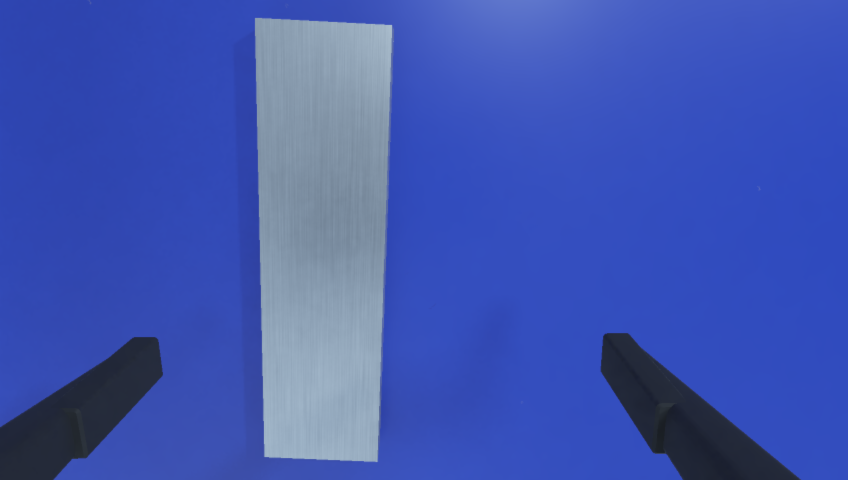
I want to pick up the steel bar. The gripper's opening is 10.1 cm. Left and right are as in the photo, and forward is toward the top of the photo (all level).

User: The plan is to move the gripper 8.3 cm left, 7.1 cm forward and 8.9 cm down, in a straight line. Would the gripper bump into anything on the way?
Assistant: Yes.

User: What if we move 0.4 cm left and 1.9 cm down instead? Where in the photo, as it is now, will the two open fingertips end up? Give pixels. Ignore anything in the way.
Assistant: (180, 324) and (565, 320)

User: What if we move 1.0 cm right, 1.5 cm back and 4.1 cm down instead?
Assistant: (261, 342) and (590, 340)

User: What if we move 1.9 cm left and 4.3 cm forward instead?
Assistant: (49, 171) and (527, 167)
